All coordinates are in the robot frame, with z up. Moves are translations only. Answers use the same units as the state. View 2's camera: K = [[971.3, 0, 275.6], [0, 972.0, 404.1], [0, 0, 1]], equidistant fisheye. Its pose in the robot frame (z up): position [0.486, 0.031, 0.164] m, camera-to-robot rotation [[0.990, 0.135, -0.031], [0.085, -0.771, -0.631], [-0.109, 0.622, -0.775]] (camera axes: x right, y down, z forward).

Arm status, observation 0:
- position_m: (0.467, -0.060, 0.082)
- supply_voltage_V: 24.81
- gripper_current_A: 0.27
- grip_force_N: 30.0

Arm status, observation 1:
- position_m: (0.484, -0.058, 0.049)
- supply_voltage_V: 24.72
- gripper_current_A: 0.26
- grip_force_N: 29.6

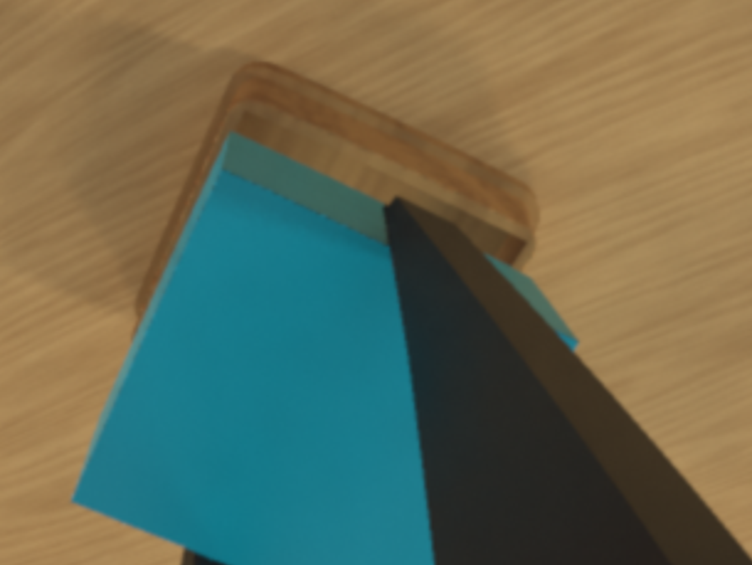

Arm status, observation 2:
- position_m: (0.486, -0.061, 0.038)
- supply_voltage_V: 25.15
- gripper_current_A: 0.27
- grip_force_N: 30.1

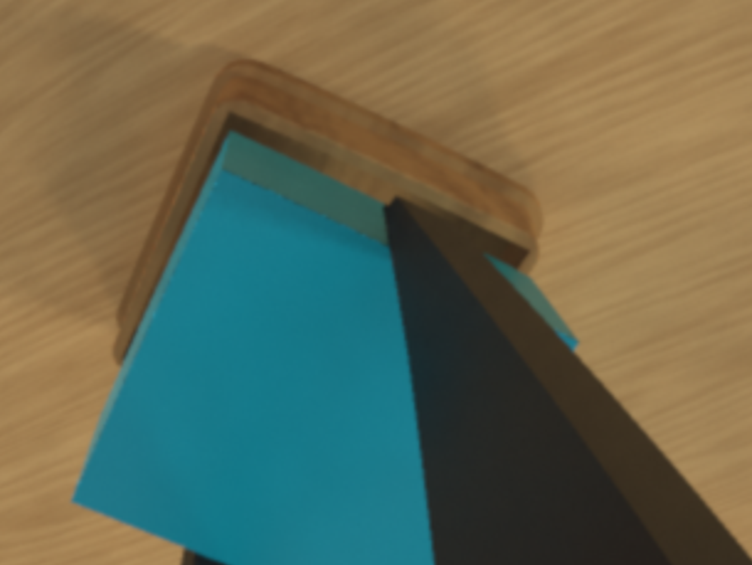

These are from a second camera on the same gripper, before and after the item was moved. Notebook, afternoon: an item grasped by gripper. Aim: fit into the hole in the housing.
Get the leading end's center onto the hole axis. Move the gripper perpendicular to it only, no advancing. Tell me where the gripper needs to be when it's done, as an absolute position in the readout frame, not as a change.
(0.486, -0.061, 0.038)

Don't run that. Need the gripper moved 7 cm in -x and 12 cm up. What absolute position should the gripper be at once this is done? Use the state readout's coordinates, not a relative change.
(0.416, -0.061, 0.158)

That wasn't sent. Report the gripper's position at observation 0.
(0.467, -0.060, 0.082)
